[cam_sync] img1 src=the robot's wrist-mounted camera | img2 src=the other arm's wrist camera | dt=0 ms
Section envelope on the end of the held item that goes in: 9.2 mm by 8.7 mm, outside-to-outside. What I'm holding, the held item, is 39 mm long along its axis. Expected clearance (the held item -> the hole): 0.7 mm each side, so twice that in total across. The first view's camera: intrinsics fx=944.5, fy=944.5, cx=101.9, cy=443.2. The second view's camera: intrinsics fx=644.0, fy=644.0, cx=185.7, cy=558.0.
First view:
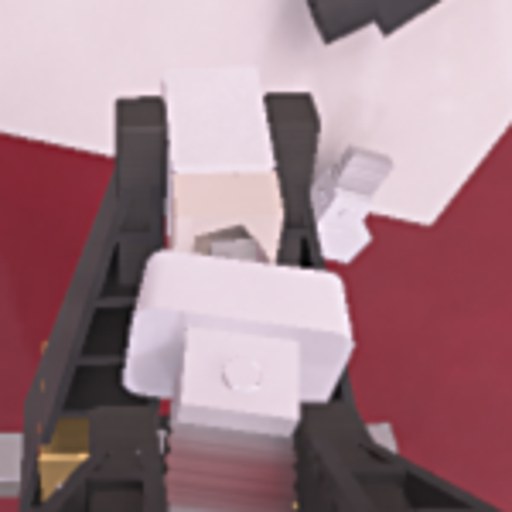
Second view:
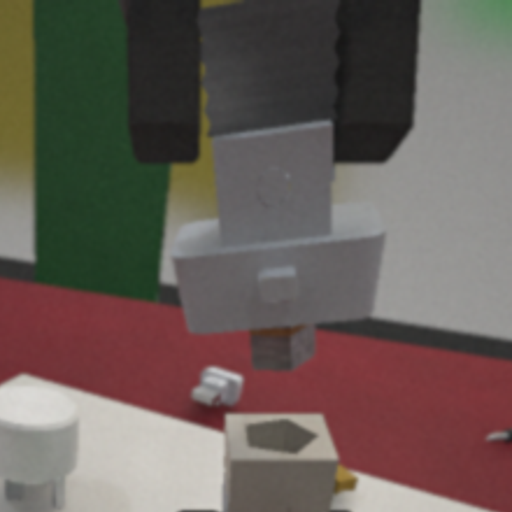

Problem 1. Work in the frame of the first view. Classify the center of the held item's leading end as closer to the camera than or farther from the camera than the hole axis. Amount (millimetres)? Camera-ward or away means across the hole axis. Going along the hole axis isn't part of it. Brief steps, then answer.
The first view: tip at [237, 260], hole at [225, 253]
The second view: tip at [280, 359], hole at [278, 435]
Let g be the gap along the axis, d the offset away from the first view's camera, and s the offset to the right in the first view
s ≈ 1.5 mm
In the first view it looks 1.2 mm out along the axis: 0.71 g + 0.7 d - 0.01 s = 1.2
In the second view it looks 10.6 mm out along the axis: 0.89 g - 0.43 d + 0.15 s = 10.6
Solving: g = 8.4 mm, d = -6.8 mm
=> closer, 6.8 mm
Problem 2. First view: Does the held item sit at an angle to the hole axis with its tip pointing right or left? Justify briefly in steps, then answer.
Tip at [237, 260]
30 mm back along its center line: [228, 456]
If it were straight, that would be at [264, 454]
The difference has a component of 36.0 px left
At about 9.03 px/mm, that's 36.0 / 9.03 = 4.0 mm
Its tail end leans asin(4.0 / 30) = 8° that way, so its tip points right
=> right
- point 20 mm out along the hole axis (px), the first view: [239, 364]
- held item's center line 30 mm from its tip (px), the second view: [270, 102]
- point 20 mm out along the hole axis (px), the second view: [293, 287]
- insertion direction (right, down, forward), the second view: [0.00, 0.78, 0.62]
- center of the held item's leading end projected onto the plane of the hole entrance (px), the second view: [275, 413]
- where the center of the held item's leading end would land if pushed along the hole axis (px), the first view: [231, 215]
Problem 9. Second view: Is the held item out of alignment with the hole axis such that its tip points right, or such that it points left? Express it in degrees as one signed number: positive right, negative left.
7
